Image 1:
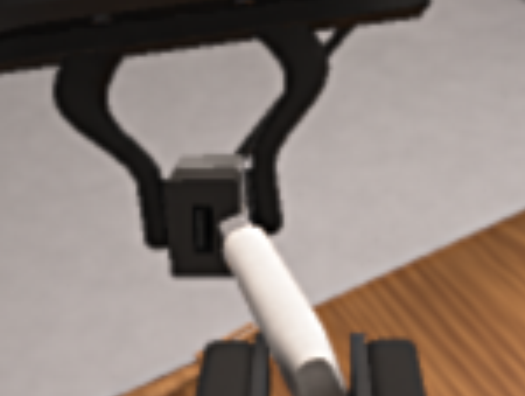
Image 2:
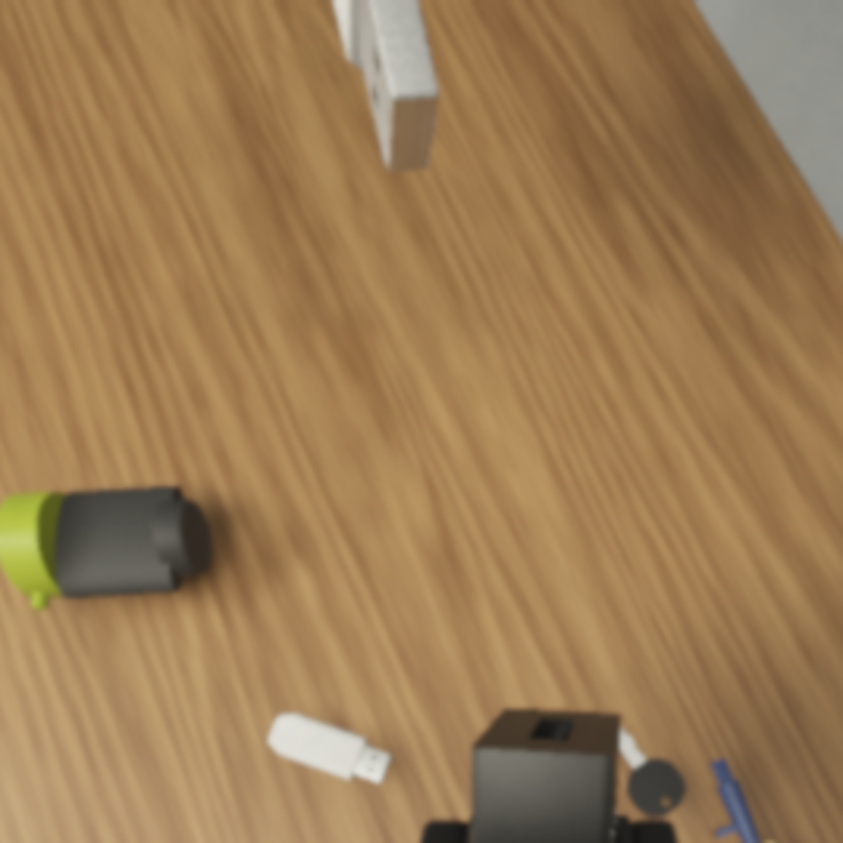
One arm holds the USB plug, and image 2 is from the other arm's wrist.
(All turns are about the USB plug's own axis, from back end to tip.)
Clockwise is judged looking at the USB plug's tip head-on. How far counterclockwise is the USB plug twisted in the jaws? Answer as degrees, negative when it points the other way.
-20
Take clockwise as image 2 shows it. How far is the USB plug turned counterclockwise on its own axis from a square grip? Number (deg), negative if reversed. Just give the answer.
-20
